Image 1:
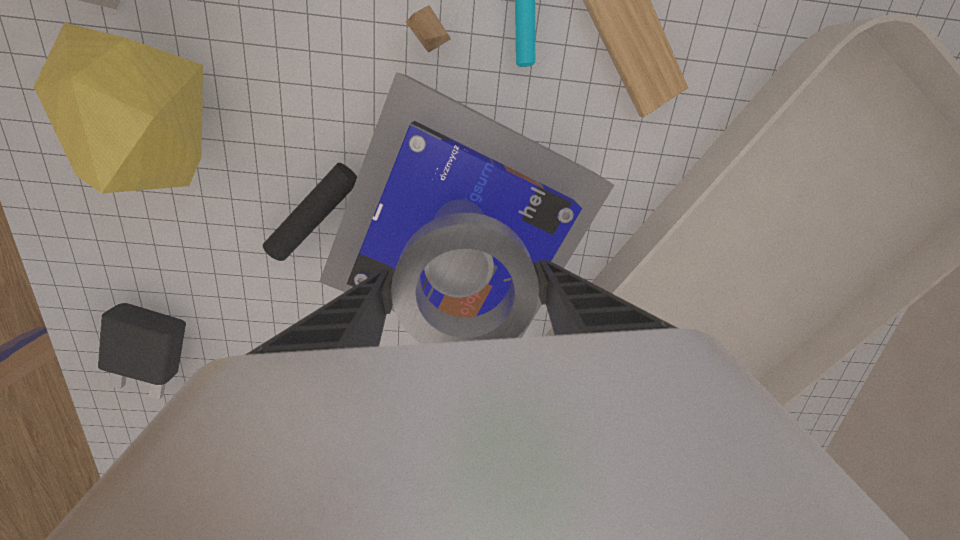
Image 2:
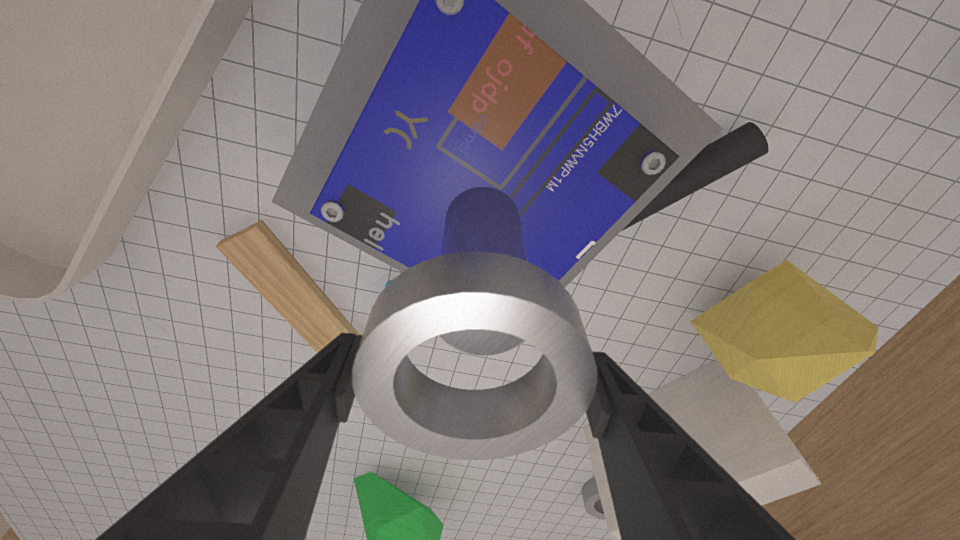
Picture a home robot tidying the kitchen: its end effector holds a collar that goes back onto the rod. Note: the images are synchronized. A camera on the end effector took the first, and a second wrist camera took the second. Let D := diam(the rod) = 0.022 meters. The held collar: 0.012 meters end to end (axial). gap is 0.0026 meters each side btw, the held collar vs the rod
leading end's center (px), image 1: (465, 277)
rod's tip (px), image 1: (458, 268)
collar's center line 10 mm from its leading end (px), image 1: (465, 292)
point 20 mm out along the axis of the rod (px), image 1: (457, 298)
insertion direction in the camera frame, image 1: [-0.03, -0.40, 0.92]
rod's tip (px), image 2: (485, 322)
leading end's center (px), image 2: (475, 341)
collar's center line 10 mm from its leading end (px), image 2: (475, 382)
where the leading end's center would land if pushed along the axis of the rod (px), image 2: (475, 320)
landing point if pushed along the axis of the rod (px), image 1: (465, 269)
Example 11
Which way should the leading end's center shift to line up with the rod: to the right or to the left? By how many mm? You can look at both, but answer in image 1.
left, 2.1 mm
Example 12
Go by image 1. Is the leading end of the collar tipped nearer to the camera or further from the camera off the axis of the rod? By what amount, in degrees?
further, 0.2 degrees
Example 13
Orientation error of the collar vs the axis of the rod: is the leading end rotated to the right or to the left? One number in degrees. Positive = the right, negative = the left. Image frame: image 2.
-0.3
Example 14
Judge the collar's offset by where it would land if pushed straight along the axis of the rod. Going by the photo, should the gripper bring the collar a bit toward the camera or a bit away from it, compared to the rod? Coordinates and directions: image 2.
A bit away from the camera, 0.7 mm.
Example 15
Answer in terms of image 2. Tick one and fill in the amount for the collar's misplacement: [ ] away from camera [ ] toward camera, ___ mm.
Toward camera, 0.7 mm
